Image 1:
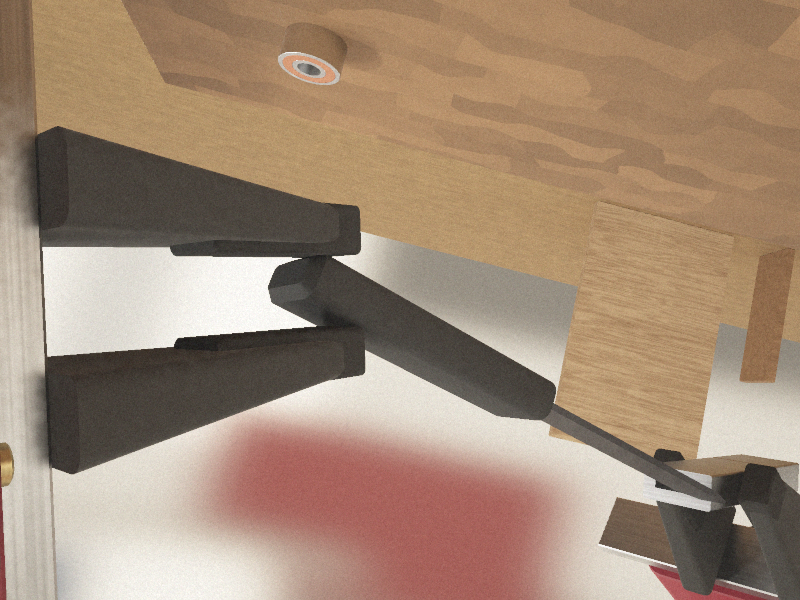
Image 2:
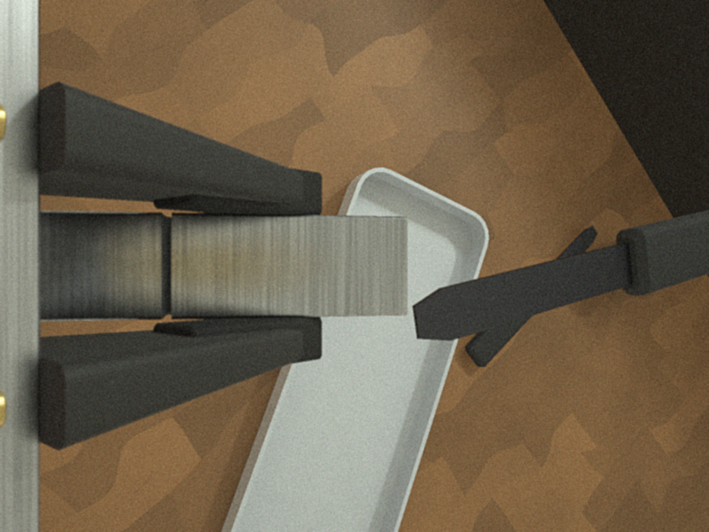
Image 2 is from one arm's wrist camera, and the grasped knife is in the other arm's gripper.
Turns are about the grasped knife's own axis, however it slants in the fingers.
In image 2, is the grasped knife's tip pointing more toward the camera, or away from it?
Toward
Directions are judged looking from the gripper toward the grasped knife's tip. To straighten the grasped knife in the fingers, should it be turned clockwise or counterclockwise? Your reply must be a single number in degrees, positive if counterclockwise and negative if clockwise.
-4
